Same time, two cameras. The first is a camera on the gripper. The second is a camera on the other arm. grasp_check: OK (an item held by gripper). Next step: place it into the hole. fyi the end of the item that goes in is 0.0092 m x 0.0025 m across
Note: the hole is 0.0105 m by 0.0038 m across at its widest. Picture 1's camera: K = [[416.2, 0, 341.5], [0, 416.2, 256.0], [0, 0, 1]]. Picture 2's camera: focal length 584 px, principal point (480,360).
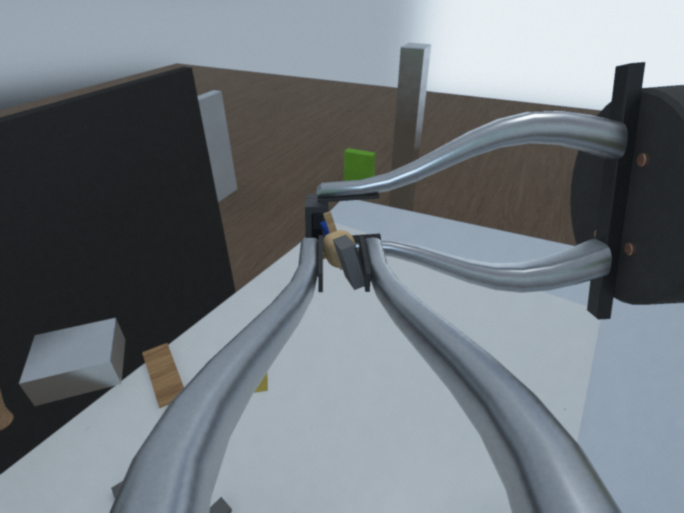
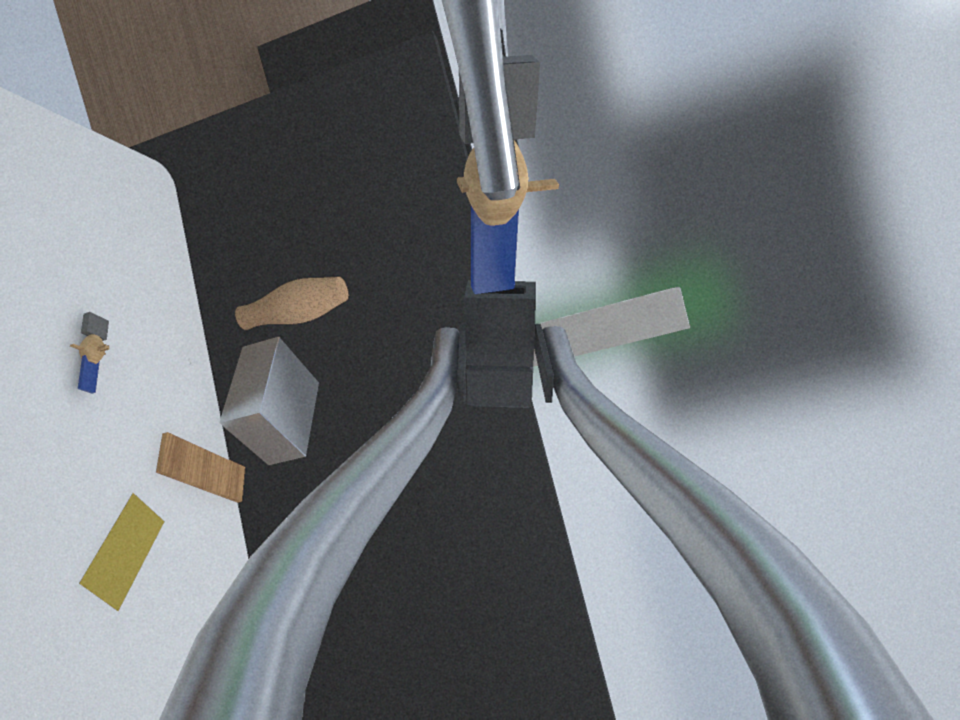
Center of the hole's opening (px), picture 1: (316,227)
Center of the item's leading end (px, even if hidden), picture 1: (326,232)
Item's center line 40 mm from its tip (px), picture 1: (350,261)
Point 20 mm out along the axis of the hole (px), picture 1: (316,241)
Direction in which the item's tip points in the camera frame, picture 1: [-0.21, -0.27, 0.94]
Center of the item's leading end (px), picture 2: (492,288)
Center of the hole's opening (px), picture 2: (500,289)
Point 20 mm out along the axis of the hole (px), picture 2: (501,201)
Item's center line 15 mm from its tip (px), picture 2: (494,227)
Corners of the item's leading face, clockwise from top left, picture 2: (472,287), (510,282), (513,288), (474,294)
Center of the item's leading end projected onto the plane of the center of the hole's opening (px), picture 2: (492,296)
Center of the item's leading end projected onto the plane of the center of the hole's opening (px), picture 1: (326,231)
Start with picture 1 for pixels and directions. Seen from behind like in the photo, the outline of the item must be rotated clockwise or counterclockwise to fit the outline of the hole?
clockwise
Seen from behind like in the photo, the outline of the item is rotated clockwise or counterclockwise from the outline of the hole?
counterclockwise
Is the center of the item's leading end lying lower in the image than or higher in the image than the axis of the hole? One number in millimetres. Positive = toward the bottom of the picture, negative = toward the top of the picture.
1.7
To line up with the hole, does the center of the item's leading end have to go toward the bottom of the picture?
No
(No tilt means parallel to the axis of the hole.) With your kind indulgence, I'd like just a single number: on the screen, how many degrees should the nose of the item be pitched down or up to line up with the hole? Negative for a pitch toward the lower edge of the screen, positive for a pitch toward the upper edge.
+2°
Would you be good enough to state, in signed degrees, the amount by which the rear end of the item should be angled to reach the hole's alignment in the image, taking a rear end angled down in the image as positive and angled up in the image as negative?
+2°
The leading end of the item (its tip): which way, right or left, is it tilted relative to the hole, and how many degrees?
Left, 10°
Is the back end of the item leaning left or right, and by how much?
Right, 10°
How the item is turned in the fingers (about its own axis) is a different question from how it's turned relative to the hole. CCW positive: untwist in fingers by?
-18°
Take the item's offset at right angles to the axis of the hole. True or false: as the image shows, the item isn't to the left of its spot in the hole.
True
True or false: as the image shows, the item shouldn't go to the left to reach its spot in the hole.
False
